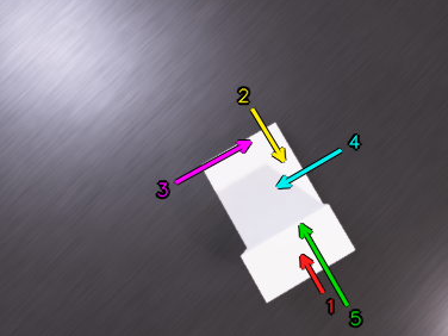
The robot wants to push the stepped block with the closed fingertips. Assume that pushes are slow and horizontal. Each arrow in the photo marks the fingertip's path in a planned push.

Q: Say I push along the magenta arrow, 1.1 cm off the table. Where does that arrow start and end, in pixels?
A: From (176, 182) to (249, 142)

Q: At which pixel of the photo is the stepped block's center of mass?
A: (284, 224)

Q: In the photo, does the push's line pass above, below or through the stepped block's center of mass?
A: Above it

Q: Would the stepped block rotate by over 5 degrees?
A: Yes.
